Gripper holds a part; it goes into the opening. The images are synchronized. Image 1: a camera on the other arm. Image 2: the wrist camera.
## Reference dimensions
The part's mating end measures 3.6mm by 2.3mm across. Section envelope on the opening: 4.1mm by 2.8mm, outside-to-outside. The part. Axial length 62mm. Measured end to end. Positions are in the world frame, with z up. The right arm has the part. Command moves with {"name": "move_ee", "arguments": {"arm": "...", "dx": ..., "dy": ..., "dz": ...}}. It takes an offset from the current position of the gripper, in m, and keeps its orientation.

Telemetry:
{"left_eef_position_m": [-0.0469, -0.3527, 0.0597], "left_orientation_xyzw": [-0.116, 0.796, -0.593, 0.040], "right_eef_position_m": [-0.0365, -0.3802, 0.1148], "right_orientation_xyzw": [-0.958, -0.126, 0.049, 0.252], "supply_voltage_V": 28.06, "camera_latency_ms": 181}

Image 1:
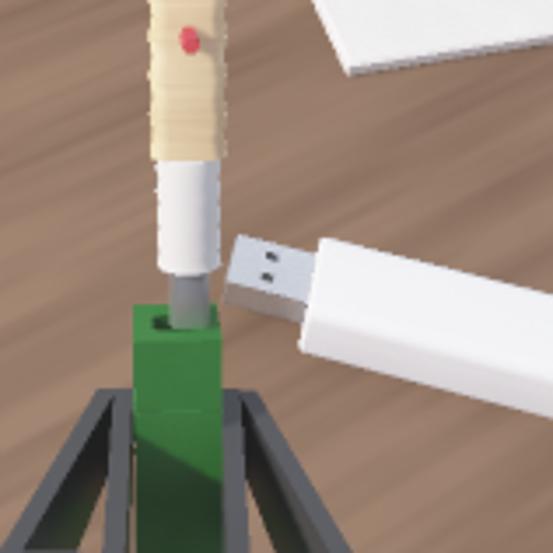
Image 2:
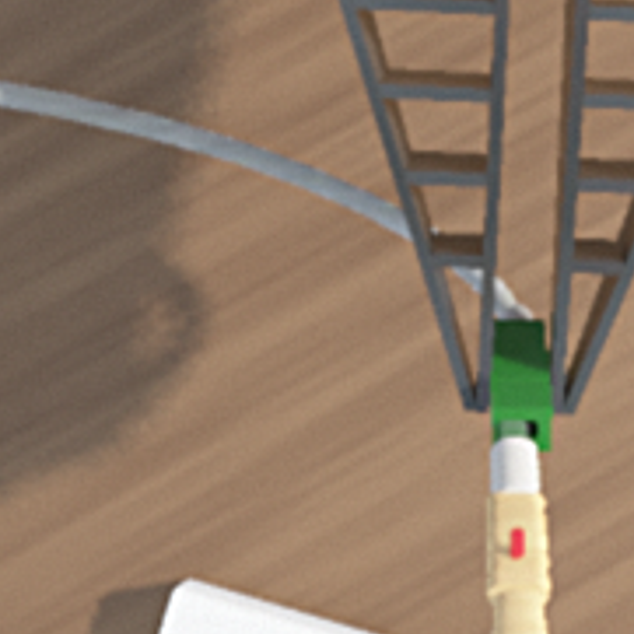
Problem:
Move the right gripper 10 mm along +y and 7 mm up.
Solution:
{"name": "move_ee", "arguments": {"arm": "right", "dx": 0.0000, "dy": 0.0100, "dz": 0.0070}}
